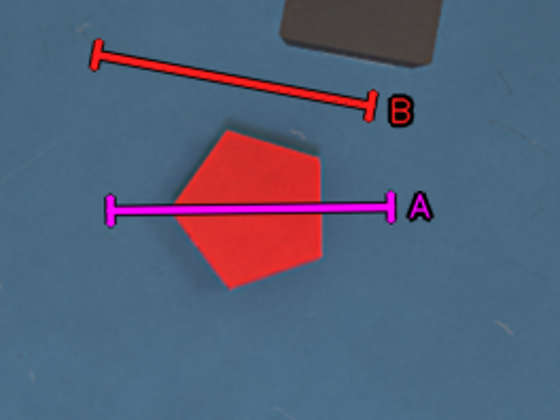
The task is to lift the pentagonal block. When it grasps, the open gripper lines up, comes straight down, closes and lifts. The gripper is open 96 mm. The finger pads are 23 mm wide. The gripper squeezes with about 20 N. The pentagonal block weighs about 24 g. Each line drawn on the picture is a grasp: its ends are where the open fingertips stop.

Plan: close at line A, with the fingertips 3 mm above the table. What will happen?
It's held firmly, and lifts cleanly.
